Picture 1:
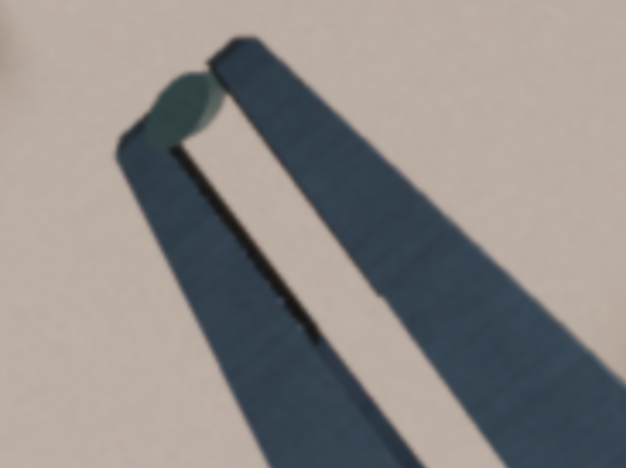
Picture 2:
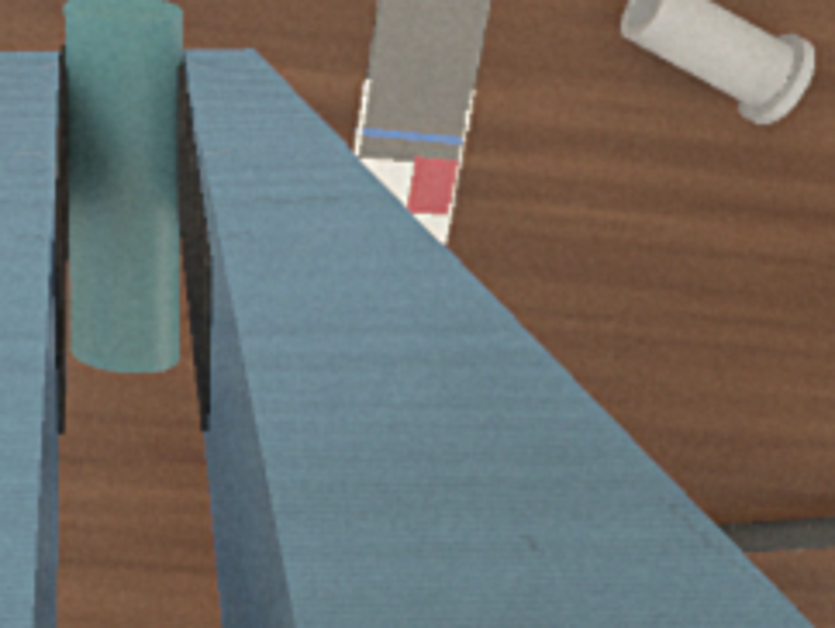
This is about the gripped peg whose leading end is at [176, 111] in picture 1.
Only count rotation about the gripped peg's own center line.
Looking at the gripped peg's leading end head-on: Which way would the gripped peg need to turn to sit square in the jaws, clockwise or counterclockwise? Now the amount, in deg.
Clockwise, 14°

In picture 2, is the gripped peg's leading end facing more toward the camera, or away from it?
Away
